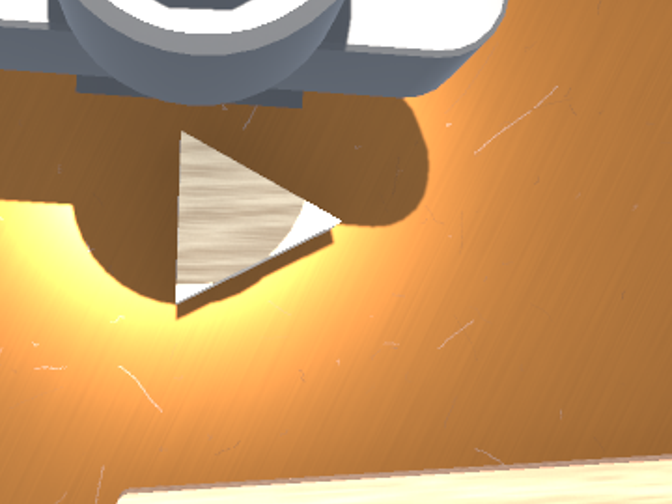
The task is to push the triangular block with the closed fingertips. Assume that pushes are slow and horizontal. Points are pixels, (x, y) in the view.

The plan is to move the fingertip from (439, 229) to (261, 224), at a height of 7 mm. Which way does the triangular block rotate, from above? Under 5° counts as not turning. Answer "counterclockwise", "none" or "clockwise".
none
